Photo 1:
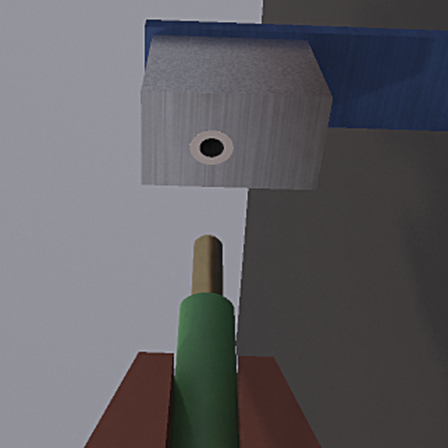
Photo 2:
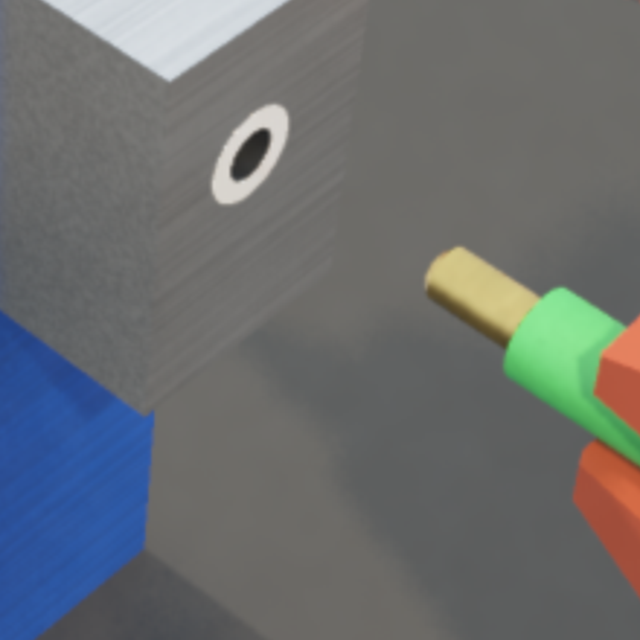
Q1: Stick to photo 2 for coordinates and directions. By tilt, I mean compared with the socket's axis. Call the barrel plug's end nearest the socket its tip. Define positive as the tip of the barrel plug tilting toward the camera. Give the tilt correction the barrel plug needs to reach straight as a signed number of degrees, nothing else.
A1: 2.5
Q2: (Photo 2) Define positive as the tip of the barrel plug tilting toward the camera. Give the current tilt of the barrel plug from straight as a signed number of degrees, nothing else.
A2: -2.5
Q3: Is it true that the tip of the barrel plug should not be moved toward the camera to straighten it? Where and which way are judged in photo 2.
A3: No
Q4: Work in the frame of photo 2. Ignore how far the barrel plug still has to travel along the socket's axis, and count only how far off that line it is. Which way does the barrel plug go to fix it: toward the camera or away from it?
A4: Away from the camera, 0.9 mm.
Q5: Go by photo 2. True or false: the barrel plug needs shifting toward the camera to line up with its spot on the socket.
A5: False
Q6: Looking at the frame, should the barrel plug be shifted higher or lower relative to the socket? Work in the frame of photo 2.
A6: Lower
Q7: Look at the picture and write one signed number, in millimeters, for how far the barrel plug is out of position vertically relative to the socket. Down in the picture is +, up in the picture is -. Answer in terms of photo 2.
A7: -0.7 mm
